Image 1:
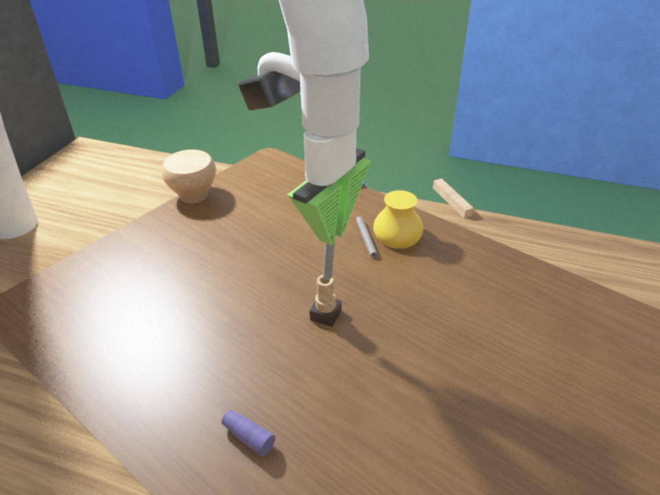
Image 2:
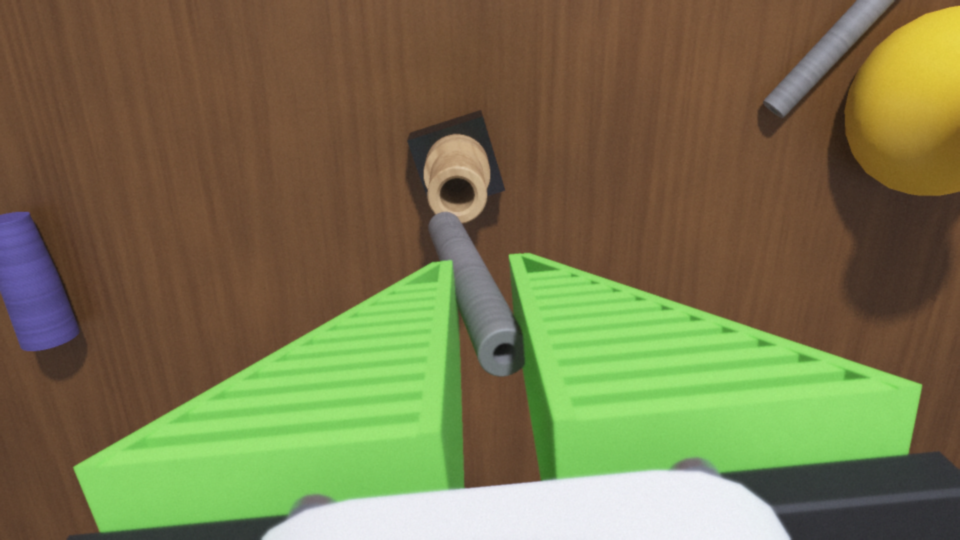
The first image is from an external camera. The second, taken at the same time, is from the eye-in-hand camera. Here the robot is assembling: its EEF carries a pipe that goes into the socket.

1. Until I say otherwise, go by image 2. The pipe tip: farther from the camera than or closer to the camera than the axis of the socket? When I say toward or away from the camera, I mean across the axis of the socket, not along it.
Farther
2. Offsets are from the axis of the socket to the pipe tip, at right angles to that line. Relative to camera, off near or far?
Far
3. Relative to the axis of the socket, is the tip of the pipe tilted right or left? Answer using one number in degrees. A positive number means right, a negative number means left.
-9
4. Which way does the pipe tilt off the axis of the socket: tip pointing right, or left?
Left
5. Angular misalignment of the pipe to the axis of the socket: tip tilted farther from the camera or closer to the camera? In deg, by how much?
Farther, 2 deg
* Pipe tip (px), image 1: (327, 277)
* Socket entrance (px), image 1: (325, 280)
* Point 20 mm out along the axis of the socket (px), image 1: (324, 264)
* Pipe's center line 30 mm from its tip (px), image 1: (329, 249)
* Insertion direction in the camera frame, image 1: [0.01, 0.78, 0.63]
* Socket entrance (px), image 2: (457, 196)
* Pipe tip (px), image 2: (444, 227)
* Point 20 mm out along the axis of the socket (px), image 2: (457, 219)
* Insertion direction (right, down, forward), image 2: [-0.03, -0.38, 0.92]
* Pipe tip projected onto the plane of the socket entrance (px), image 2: (445, 216)
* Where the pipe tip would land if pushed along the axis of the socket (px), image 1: (327, 284)
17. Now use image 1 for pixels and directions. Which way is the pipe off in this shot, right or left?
It's off to the right.
